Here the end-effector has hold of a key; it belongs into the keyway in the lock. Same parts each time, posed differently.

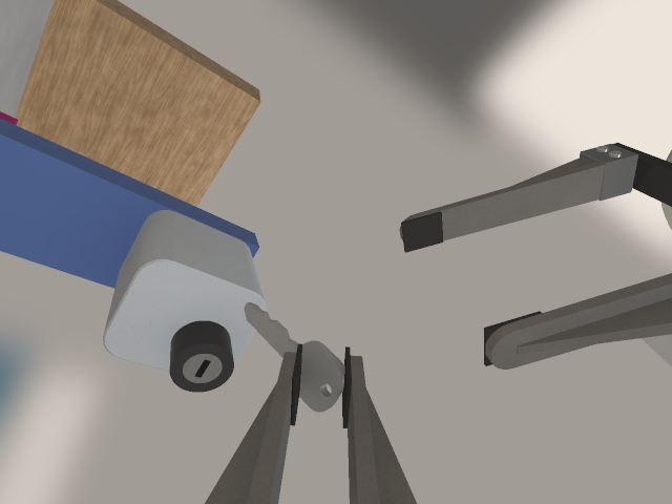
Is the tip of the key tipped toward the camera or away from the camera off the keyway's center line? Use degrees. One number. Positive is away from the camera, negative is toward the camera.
-19
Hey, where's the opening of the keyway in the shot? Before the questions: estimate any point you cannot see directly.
[202, 368]
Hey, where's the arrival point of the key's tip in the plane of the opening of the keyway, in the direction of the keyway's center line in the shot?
[246, 303]

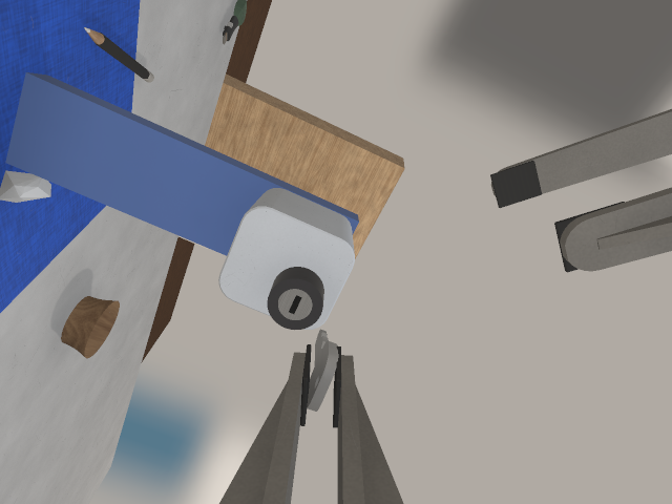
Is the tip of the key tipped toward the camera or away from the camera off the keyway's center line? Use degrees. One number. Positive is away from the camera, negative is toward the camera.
7
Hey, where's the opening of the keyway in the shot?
[295, 304]
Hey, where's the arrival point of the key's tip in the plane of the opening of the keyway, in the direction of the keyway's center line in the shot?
[322, 320]

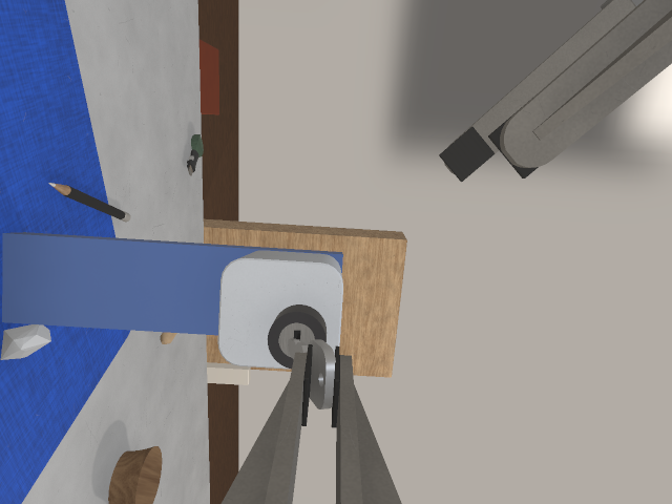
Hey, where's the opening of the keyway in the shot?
[296, 340]
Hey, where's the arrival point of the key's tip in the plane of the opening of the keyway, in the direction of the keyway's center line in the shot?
[291, 341]

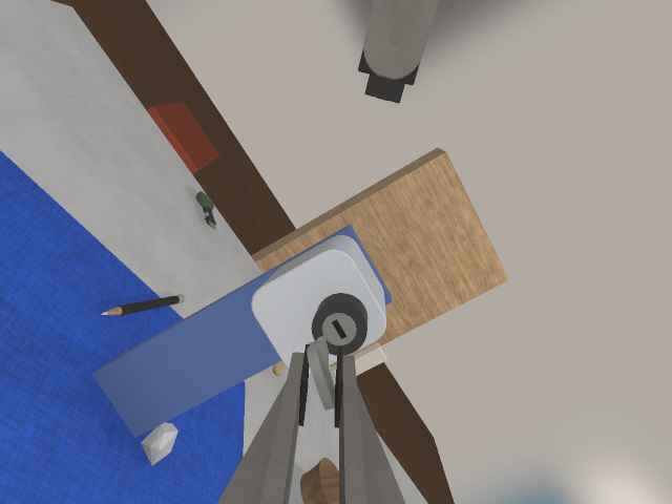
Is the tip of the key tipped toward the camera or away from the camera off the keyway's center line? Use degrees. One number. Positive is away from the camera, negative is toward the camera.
5
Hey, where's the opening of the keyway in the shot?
[339, 329]
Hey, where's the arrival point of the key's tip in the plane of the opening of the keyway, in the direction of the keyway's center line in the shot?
[325, 331]

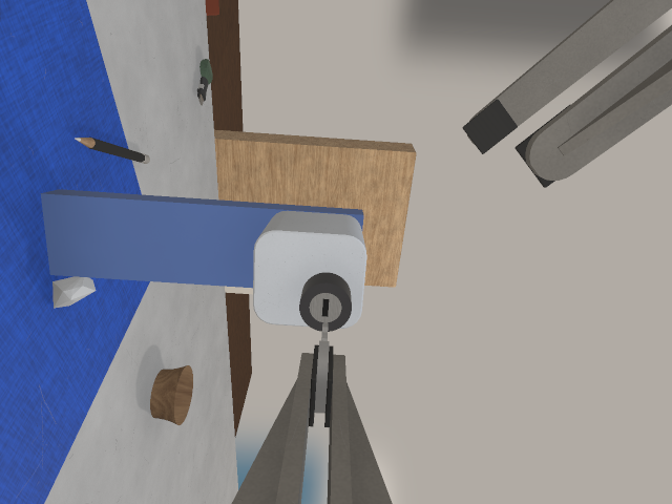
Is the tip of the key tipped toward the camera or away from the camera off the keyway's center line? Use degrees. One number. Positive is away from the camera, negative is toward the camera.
0
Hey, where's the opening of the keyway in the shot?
[325, 307]
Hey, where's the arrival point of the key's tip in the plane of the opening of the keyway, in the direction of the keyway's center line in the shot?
[326, 304]

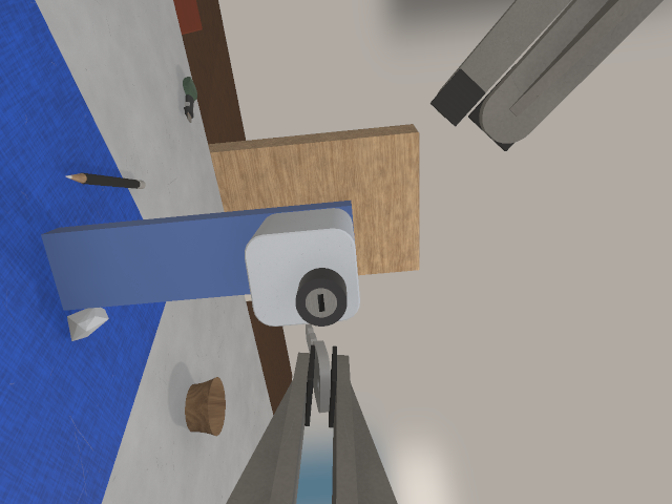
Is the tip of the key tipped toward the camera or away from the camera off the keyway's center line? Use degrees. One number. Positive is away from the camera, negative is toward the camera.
3
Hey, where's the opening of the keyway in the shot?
[321, 302]
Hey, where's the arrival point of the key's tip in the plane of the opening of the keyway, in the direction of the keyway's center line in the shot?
[311, 301]
